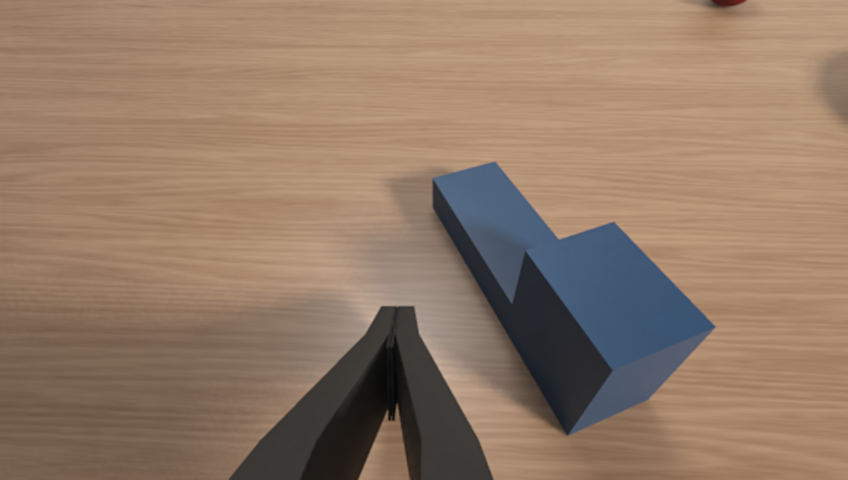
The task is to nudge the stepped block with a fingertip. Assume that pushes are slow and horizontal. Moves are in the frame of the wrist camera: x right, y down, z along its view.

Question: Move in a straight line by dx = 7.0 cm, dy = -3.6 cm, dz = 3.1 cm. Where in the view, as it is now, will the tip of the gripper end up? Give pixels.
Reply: [577, 228]

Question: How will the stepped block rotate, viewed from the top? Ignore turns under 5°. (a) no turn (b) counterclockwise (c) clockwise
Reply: c
